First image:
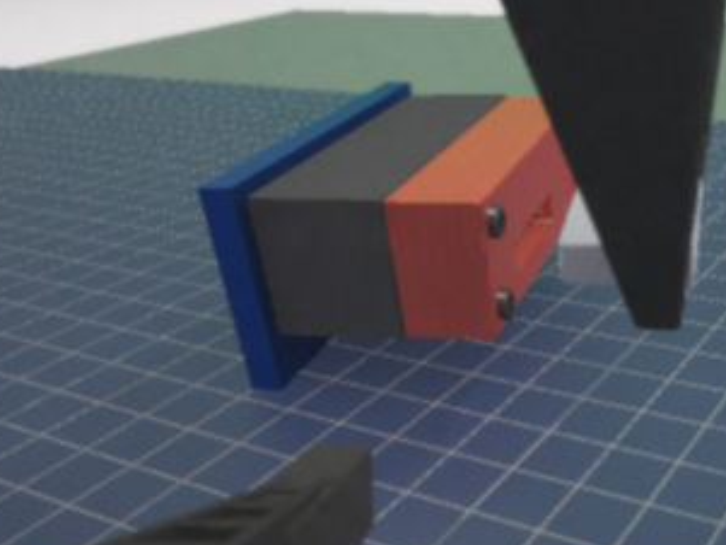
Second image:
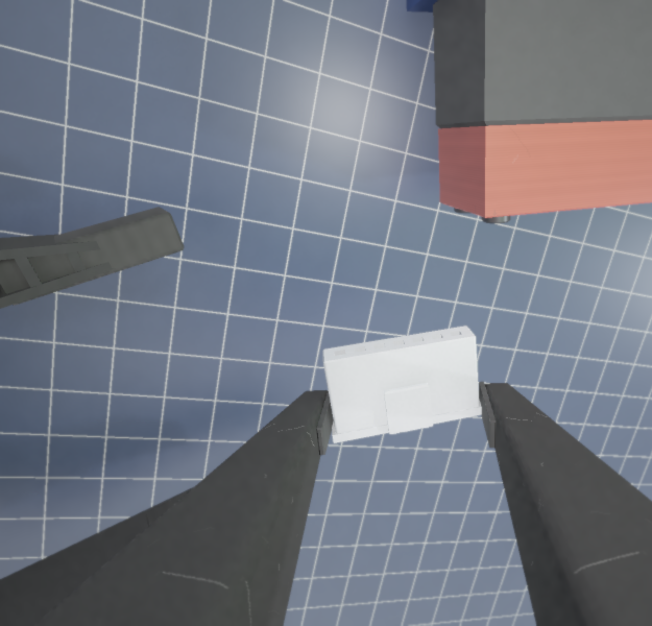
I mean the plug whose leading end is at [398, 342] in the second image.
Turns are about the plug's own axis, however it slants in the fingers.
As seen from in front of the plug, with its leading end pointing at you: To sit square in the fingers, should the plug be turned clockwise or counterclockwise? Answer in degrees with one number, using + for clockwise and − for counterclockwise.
10

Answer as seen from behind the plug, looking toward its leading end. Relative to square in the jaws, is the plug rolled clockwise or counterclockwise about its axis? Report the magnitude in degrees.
10 deg clockwise

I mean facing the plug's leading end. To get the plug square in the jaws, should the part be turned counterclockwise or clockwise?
Clockwise

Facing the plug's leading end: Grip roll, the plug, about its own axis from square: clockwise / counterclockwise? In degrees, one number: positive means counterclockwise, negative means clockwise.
10
